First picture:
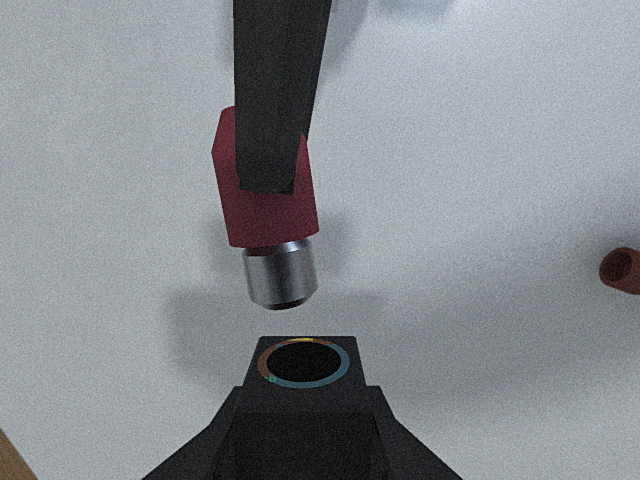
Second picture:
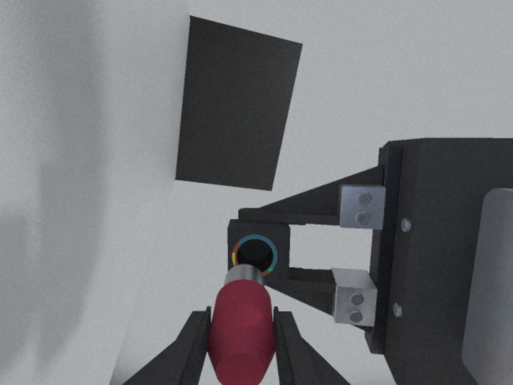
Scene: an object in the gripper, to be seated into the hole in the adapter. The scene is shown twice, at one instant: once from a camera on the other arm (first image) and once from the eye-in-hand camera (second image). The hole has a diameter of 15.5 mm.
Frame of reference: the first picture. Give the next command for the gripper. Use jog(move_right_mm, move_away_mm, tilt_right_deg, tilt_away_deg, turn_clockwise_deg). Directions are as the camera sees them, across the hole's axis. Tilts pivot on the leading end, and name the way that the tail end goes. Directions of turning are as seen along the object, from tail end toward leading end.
jog(3.6, -4.2, 8, 0, 0)
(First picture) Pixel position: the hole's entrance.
(304, 360)
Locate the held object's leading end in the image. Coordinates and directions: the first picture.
(285, 300)
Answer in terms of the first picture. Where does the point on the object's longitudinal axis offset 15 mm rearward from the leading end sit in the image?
(274, 231)
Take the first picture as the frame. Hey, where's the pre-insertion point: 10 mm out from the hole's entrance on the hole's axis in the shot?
(303, 315)
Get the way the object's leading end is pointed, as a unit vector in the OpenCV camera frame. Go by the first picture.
[0.14, 0.97, 0.20]
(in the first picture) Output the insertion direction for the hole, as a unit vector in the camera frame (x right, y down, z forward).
[0.00, 0.98, 0.20]
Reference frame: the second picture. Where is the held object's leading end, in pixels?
(244, 278)
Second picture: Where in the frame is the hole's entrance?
(254, 256)
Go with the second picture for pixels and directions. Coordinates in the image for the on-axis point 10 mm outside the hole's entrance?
(255, 266)
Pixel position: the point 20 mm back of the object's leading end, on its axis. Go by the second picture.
(242, 316)
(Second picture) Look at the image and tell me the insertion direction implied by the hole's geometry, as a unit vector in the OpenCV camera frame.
[-0.01, -0.16, 0.99]
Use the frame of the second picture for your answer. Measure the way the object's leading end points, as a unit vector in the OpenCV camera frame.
[-0.01, -0.29, 0.96]
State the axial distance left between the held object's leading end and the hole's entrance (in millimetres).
12 mm
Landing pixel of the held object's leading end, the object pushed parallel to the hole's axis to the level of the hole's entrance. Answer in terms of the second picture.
(245, 265)
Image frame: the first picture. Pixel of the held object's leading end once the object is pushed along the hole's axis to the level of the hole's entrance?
(287, 350)
